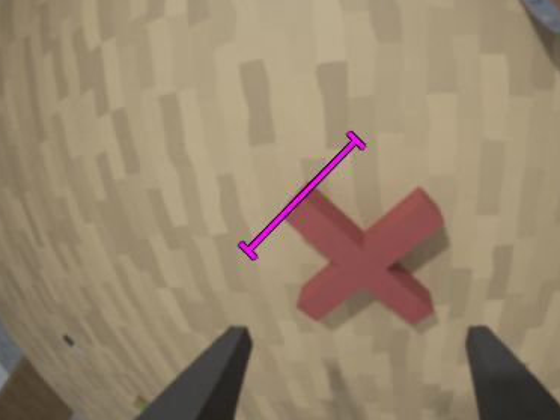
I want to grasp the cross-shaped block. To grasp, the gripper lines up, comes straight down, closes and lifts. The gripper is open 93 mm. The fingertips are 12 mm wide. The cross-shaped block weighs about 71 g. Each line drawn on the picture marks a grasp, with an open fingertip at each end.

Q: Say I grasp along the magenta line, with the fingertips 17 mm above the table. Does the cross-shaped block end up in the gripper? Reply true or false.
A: true
